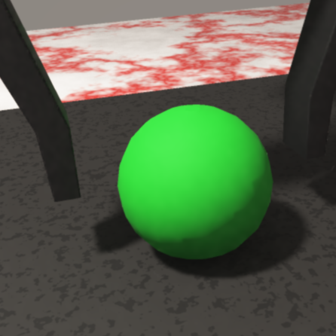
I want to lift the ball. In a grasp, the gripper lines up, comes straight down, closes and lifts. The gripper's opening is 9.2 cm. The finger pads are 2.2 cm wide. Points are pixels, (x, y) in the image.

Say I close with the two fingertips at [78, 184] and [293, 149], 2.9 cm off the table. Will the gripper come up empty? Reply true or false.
false
